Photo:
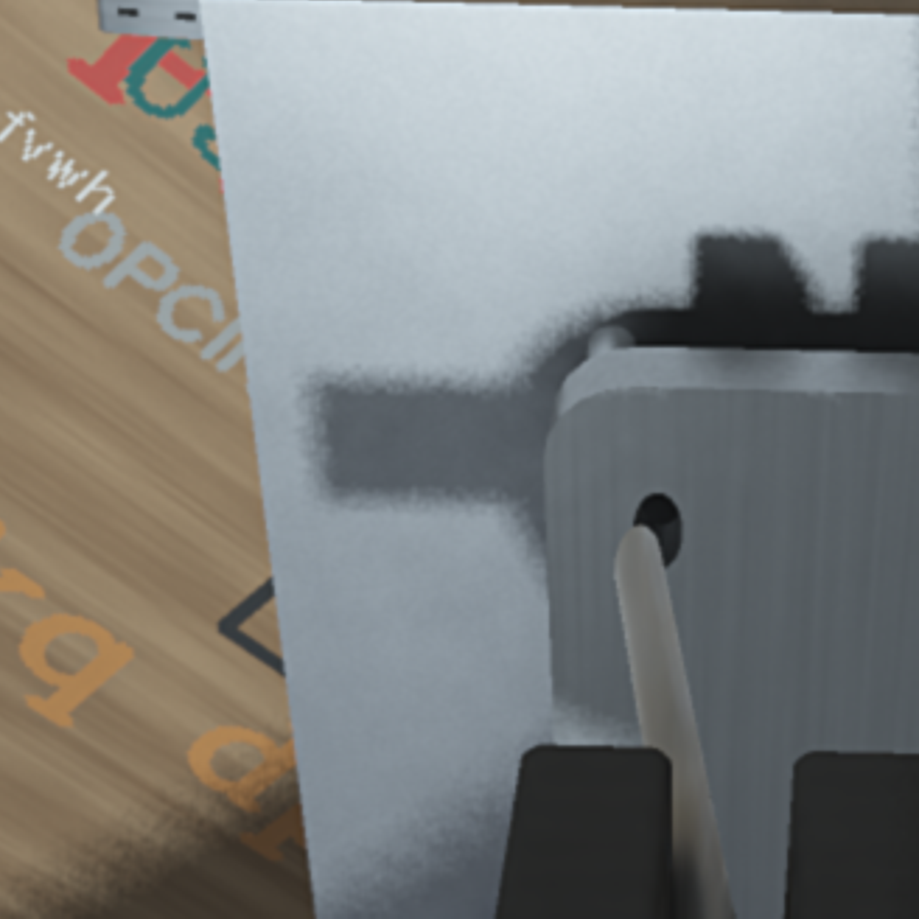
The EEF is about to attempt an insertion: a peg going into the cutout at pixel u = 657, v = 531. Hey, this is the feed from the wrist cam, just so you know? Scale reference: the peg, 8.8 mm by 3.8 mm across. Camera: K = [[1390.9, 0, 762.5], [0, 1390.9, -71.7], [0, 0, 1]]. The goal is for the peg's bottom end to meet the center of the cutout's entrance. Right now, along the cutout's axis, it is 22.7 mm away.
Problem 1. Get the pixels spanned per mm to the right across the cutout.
9.8

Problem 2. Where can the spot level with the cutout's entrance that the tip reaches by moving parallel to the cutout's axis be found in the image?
(658, 381)

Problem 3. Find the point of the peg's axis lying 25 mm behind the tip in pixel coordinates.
(694, 872)

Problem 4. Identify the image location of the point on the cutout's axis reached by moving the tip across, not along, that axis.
(638, 732)

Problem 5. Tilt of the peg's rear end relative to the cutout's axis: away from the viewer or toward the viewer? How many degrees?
away, 1°

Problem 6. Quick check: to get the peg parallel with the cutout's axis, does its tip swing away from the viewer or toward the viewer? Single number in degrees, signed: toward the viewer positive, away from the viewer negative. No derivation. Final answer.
-1

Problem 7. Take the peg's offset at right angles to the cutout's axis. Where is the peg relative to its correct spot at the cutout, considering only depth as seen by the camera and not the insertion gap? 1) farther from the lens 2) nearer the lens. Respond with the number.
2

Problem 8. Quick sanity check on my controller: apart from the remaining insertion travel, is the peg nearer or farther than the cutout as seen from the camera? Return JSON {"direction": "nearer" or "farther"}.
{"direction": "nearer"}

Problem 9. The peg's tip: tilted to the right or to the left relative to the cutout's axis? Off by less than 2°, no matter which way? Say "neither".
left

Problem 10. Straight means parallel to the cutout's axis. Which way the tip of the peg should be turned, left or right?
It should be turned to the right.

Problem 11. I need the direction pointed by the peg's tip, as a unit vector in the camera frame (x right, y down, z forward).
[-0.23, -0.39, 0.89]

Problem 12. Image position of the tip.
(638, 566)

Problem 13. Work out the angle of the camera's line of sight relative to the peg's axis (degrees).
49°
